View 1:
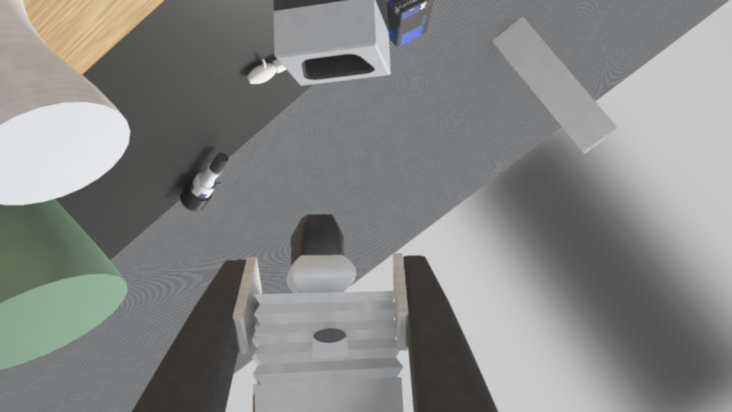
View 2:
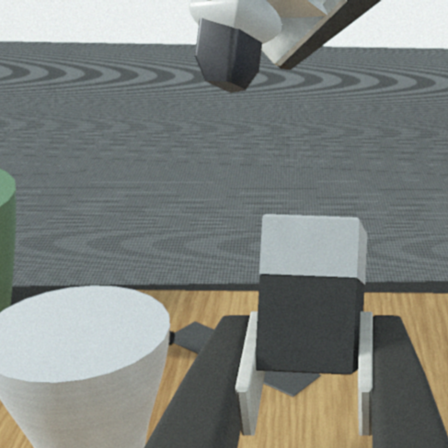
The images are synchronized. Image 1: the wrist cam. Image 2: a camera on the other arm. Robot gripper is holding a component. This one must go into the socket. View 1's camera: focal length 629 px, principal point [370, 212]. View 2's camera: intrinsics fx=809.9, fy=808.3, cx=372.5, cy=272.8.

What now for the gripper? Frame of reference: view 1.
Swing the component's tail end 4 degrees away from the camera, pivoting on its leading end. Roll it 24 degrees counterclockwise, as seen from its tail end. Move the component 4.4 mm right and 20.8 mm toward the camera. Then push it straight in.
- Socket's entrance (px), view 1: [335, 67]
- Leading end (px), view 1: [318, 217]
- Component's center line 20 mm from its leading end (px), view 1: [321, 309]
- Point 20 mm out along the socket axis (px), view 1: [338, 168]
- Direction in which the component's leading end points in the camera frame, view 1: [-0.05, -0.97, 0.24]
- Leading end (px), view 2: [227, 86]
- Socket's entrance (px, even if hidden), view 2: [318, 223]
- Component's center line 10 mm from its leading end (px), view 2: [234, 32]
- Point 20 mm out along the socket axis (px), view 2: [324, 104]
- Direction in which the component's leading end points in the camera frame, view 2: [-0.11, 0.99, -0.04]
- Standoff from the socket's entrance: 25.5 mm
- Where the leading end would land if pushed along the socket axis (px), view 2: [219, 226]
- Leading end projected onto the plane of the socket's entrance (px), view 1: [315, 104]
